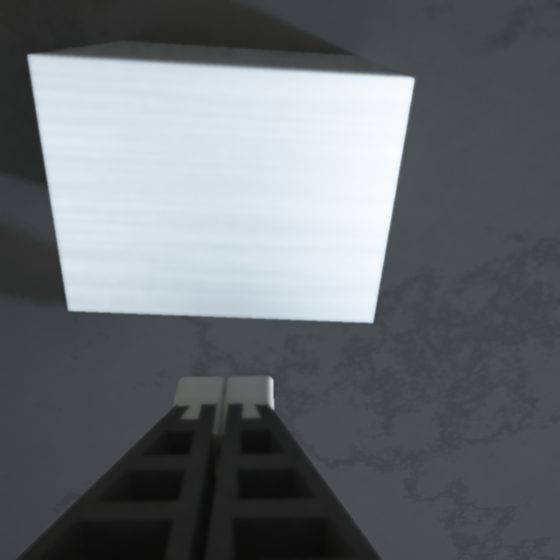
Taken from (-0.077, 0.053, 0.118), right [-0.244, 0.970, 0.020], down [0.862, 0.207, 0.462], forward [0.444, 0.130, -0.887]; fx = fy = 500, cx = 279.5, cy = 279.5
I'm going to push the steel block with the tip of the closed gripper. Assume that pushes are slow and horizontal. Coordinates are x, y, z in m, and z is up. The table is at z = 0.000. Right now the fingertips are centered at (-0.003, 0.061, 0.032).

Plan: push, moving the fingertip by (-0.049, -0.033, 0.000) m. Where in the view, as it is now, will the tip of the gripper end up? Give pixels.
(92, 144)

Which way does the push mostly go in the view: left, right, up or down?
up

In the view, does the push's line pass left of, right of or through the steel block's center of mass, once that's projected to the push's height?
Left of it

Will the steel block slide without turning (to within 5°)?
No.
